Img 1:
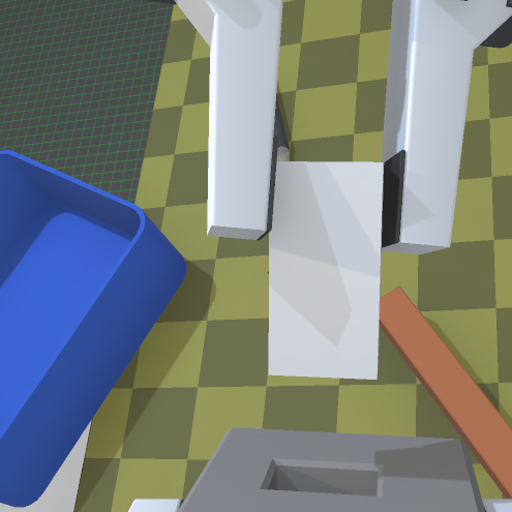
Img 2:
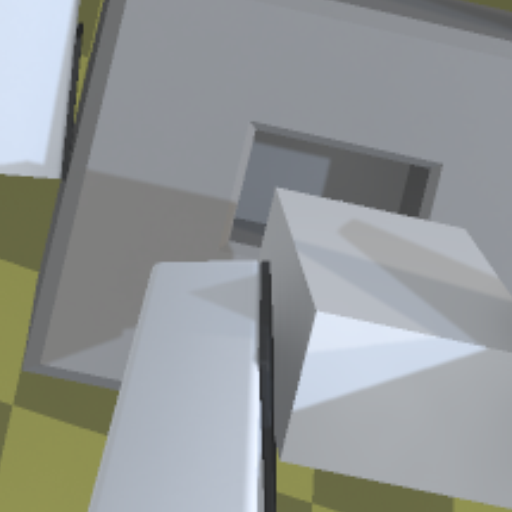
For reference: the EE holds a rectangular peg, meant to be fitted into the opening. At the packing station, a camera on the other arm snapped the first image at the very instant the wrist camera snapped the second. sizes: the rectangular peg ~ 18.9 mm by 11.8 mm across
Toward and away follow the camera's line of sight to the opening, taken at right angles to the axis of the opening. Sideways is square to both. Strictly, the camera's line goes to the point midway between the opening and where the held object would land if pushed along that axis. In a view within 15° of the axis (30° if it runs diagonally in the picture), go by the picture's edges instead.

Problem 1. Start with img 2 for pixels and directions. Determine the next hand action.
It's lined up and straight, so slide it straight in.
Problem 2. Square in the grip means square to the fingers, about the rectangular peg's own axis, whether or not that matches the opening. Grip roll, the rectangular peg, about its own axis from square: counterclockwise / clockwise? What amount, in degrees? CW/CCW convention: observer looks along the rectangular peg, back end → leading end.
15.4 deg clockwise
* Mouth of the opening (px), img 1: (324, 476)
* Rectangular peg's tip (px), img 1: (325, 368)
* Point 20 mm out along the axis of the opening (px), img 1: (325, 371)
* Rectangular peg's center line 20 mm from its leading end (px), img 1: (327, 258)
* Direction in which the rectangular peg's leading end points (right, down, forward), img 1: [-0.01, 0.98, 0.17]
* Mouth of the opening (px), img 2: (331, 207)
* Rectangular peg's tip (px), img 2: (356, 266)
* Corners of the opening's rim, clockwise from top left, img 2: (256, 131), (432, 170), (404, 281), (229, 243)
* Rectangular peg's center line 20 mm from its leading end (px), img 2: (386, 336)
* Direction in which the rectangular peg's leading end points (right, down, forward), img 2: [-0.07, -0.07, 1.00]
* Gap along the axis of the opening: 21 mm
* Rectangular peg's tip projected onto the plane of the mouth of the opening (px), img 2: (331, 210)
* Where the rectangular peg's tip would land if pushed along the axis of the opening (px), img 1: (323, 475)
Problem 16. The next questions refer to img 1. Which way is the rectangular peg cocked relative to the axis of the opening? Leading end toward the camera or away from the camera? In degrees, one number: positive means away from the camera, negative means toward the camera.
+0.1
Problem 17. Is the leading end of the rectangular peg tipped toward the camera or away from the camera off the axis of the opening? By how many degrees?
0.1 deg away
